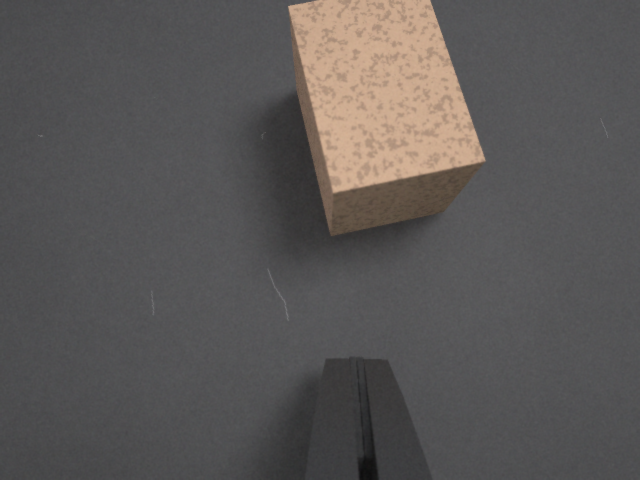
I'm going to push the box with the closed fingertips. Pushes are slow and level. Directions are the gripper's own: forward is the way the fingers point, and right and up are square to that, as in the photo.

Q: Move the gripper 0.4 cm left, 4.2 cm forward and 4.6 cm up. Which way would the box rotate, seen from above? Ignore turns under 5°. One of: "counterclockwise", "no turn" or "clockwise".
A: clockwise
